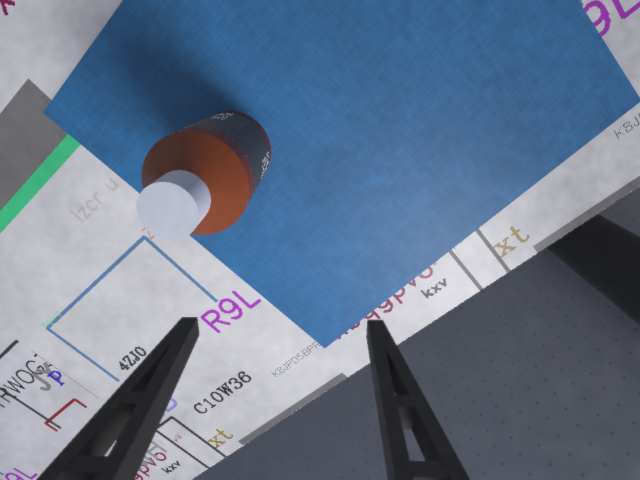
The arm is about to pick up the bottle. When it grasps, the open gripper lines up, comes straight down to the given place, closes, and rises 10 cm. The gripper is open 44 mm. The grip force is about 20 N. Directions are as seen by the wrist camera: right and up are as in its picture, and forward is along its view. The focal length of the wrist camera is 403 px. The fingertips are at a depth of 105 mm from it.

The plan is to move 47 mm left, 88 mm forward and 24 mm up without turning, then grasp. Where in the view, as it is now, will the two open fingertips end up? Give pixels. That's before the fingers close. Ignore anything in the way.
(156, 235) and (247, 236)

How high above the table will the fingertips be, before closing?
139 mm

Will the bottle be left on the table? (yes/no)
yes

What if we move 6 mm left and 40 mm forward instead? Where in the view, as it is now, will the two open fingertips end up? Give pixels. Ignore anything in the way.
(214, 302) and (336, 304)

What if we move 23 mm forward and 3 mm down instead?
(220, 319) and (358, 321)
